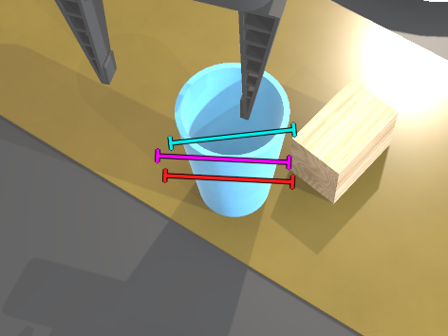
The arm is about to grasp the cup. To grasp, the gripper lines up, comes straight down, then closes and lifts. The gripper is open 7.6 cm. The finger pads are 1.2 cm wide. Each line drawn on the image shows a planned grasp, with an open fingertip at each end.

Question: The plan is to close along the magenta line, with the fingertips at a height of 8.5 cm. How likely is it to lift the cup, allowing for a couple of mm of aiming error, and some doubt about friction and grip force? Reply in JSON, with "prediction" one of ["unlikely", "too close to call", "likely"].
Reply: {"prediction": "unlikely"}
